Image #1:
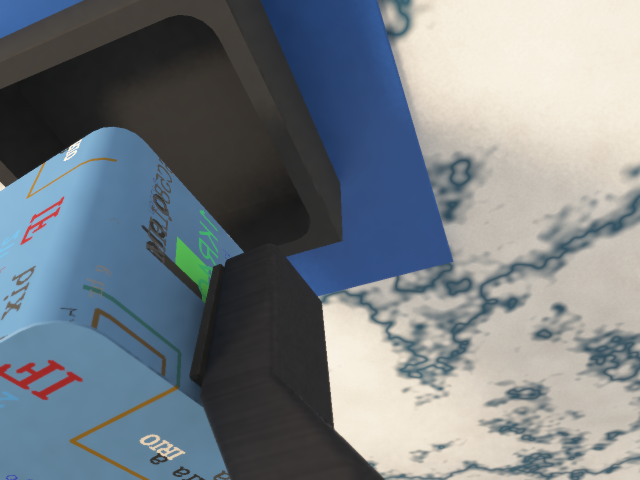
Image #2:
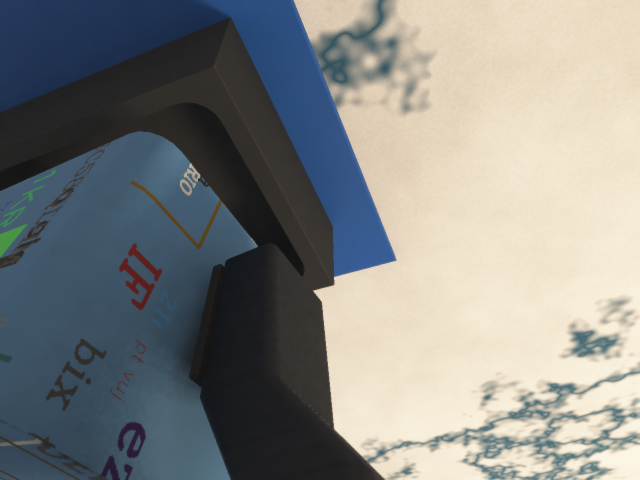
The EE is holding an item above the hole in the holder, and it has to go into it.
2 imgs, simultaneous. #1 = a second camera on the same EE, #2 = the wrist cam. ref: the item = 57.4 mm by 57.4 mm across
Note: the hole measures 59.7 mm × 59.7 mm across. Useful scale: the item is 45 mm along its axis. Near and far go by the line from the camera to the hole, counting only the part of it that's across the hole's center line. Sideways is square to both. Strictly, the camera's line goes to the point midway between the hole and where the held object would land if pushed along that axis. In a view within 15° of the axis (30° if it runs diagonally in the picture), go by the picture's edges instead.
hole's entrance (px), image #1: (153, 177)
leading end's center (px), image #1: (108, 291)
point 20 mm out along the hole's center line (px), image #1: (129, 234)
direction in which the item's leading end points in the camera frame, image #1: [-0.17, -0.62, 0.77]
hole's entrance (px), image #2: (160, 233)
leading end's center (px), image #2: (147, 279)
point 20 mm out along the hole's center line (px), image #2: (140, 292)
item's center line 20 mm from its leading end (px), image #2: (101, 364)
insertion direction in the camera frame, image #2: [0.00, -0.68, 0.73]
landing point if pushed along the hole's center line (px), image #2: (173, 200)
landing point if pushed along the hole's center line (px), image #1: (140, 213)

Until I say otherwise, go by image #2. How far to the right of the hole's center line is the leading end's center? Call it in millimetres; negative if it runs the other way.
0

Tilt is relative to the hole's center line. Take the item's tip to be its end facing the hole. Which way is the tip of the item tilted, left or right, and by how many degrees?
Right, 7.8 degrees

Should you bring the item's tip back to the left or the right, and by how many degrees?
The left, 7.8°

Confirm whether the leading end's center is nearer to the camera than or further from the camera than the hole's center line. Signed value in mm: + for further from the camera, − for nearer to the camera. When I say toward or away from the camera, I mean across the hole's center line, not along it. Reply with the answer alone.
-12

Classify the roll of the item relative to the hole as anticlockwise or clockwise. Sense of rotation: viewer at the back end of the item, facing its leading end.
anticlockwise

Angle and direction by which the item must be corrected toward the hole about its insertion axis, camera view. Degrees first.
7.1° clockwise

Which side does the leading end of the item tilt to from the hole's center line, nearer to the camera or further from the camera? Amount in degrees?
nearer, 7.3°

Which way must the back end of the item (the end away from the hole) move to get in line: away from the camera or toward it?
Toward it
